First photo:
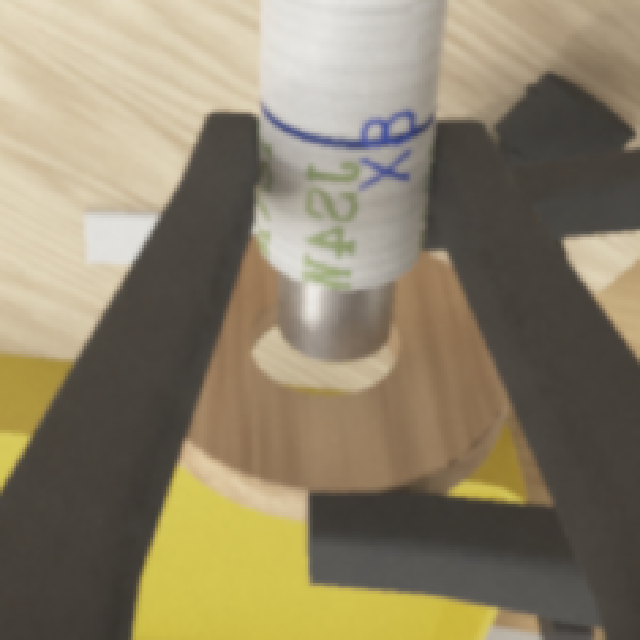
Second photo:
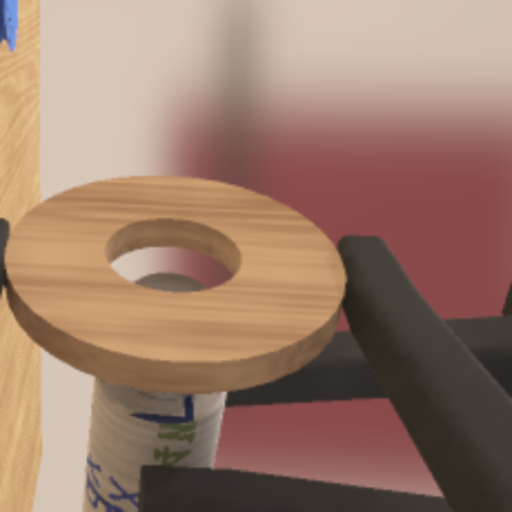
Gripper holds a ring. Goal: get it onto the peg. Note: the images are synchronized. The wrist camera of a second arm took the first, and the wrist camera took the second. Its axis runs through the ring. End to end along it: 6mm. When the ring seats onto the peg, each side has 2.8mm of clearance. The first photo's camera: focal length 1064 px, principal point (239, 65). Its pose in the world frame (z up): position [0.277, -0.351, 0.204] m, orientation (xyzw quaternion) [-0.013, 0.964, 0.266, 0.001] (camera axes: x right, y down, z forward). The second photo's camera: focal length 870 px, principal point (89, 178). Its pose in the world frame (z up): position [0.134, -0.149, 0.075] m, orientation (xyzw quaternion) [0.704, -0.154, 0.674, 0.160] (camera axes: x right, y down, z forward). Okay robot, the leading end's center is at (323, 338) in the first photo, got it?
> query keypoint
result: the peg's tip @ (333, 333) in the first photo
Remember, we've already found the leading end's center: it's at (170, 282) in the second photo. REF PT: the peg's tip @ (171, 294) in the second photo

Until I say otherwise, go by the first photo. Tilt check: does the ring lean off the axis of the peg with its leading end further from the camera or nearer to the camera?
nearer
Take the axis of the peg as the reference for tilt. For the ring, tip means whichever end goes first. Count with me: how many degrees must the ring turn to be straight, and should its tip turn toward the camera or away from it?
3 degrees, away from the camera.
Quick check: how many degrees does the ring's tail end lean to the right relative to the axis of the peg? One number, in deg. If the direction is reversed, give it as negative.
+1
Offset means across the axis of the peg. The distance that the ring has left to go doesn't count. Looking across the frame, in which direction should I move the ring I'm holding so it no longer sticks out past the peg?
To the right.
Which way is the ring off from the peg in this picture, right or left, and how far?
Left, 1.5 mm
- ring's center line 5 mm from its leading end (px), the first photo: (322, 362)
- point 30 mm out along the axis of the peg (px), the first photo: (324, 473)
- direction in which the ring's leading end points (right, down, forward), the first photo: [-0.01, -0.87, -0.49]
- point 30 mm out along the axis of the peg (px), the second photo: (193, 135)
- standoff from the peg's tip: 1.4 mm
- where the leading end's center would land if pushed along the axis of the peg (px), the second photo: (169, 289)
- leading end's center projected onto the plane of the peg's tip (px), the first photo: (324, 331)
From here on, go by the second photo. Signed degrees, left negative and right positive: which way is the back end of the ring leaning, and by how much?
-2°
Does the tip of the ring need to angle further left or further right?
Further left
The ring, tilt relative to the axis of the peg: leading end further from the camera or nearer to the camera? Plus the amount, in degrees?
1 deg further
